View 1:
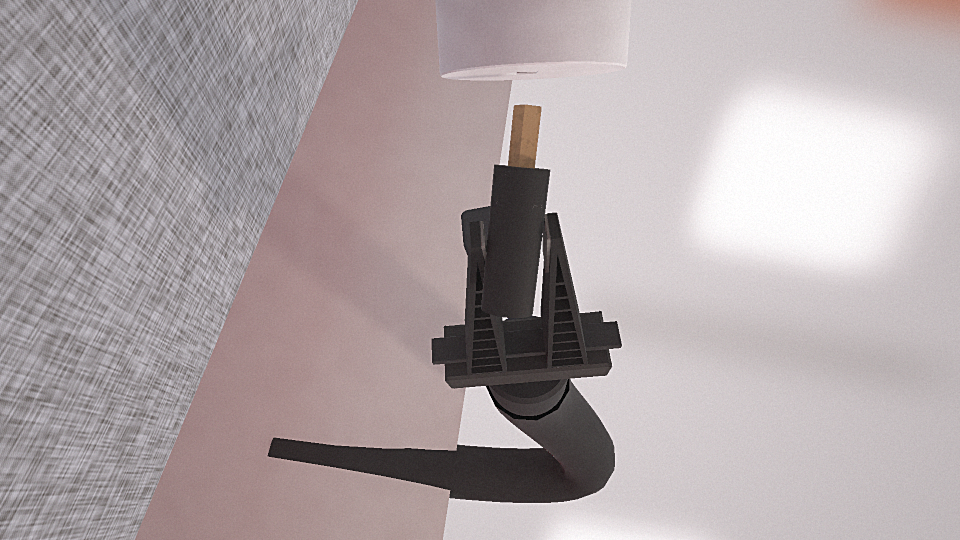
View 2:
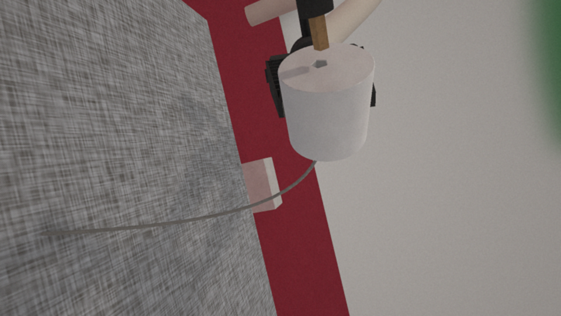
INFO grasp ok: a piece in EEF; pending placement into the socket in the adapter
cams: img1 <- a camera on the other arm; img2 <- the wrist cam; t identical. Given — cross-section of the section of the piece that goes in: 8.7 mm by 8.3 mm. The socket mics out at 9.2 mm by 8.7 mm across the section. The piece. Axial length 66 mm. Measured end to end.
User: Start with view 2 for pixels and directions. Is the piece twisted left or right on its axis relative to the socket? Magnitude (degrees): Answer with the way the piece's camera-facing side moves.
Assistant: Unclear from this view: probably between 4 deg left and 25 deg right. A closer look or another angle would help.
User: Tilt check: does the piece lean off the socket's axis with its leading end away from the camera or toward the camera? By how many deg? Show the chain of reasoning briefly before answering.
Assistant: If it were straight, the piece would be seen about 64° from end-on
It's seen about 69° from end-on
Its tail end leans 69 - 64 = 5° away from the camera, so its leading end points toward the camera
Answer: Toward, 5 deg
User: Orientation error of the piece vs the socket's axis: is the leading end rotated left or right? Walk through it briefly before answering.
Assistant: Leading end at (322, 47)
20 mm back along its center line: (315, 8)
If it were straight, that would be at (320, 8)
The difference has a component of 5.0 px left
At about 2.03 px/mm, that's 5.0 / 2.03 = 2.5 mm
Its tail end leans asin(2.5 / 20) = 7° that way, so its leading end points right
Answer: Right
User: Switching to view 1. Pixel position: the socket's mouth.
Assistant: (522, 73)
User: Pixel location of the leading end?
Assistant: (528, 106)
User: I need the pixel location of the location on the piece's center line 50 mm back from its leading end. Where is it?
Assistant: (511, 265)
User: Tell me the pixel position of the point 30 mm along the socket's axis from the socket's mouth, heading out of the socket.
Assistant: (522, 175)
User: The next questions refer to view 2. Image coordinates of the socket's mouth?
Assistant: (319, 63)
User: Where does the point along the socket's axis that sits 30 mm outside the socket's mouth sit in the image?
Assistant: (316, 7)
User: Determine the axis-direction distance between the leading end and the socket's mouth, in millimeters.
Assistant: 9.3 mm
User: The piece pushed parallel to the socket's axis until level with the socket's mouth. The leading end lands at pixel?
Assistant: (322, 63)
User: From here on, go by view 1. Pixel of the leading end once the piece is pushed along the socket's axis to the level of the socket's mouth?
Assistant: (528, 73)
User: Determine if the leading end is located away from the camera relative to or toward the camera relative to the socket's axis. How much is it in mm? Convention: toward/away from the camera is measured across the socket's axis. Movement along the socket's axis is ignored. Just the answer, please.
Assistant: Away, 0.5 mm
